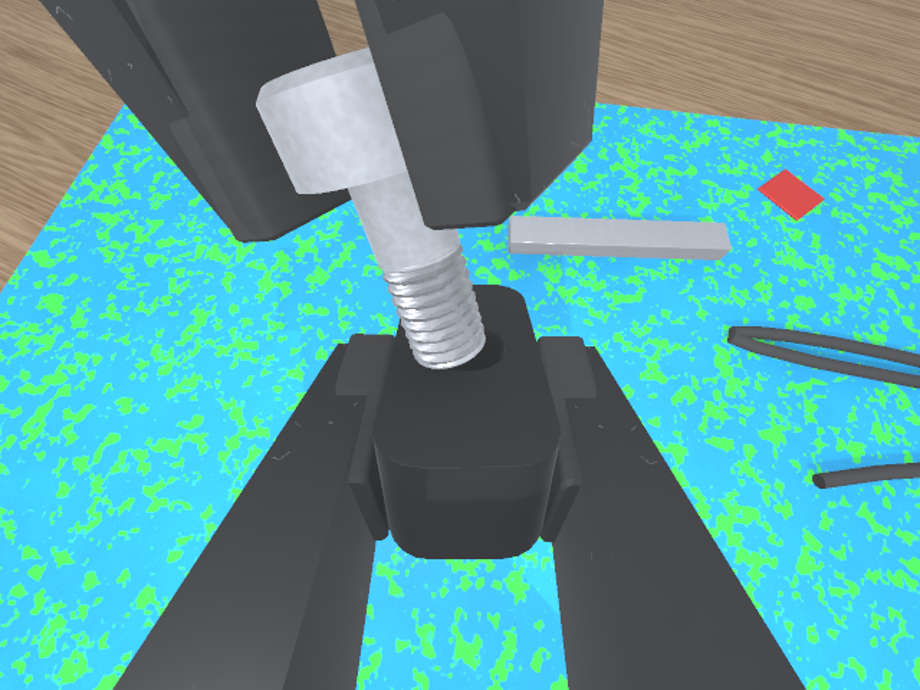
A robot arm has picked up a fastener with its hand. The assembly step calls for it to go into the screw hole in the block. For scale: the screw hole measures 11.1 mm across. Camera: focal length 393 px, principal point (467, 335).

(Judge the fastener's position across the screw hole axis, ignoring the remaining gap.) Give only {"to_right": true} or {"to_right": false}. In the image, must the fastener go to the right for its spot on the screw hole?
{"to_right": true}
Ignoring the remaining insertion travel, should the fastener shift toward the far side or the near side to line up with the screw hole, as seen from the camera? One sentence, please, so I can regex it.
It should shift toward the far side.
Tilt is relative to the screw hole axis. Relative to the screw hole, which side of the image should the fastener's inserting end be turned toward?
Left
